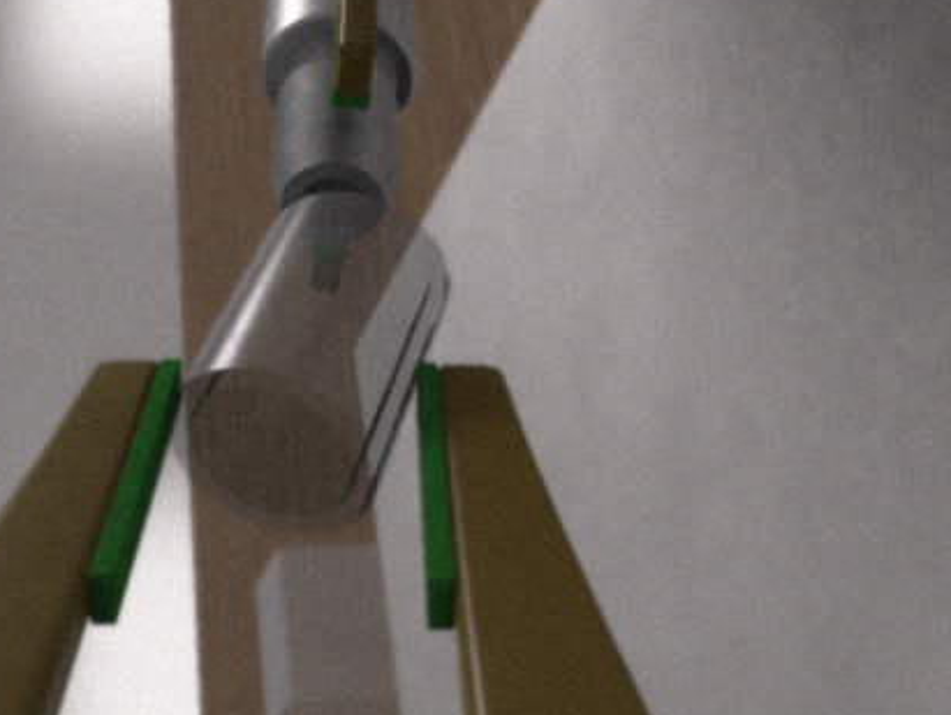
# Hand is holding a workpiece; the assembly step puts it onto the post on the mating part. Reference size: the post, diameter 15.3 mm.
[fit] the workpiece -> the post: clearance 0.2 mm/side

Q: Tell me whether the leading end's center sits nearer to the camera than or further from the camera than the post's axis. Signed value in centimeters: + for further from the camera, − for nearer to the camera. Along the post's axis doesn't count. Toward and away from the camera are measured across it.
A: -0.22

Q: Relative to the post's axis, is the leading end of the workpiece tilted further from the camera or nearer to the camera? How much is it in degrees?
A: 1° further

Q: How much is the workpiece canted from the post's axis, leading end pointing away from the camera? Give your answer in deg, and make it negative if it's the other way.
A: +1

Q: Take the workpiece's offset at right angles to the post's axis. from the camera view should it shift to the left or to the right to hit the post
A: to the left

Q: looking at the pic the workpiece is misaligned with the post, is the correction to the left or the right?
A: to the left

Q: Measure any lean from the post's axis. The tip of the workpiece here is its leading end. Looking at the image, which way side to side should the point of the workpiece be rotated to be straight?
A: Left

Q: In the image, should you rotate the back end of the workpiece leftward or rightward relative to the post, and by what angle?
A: Rightward, 16°

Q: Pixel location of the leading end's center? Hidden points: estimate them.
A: (358, 268)

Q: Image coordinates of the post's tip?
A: (332, 204)

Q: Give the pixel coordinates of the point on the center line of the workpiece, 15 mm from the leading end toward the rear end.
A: (312, 365)

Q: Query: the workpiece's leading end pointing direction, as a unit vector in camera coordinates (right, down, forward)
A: [0.28, -0.50, 0.82]

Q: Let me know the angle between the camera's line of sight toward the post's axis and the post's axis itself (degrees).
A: 38

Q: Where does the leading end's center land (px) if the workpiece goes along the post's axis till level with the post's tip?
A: (359, 189)

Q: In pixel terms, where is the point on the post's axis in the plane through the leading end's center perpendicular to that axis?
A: (329, 283)

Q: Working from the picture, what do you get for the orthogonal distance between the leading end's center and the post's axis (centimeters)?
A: 0.37

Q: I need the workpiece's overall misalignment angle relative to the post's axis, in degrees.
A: 16
